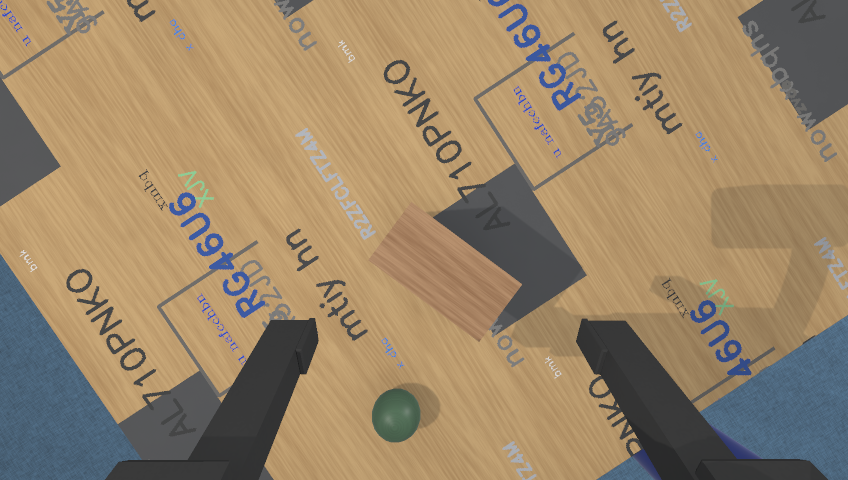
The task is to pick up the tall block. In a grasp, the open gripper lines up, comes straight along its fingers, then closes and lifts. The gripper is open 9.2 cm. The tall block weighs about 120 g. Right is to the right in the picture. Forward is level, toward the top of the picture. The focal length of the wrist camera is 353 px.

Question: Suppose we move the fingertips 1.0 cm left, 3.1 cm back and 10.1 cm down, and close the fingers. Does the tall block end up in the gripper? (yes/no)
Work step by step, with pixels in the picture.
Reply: Open fingertips: [348, 334] and [492, 334]
Their height above the table: 3.1 cm
Way in: clear.
Between the pads: nothing. They close 1.0 cm to the side of it.
Answer: no
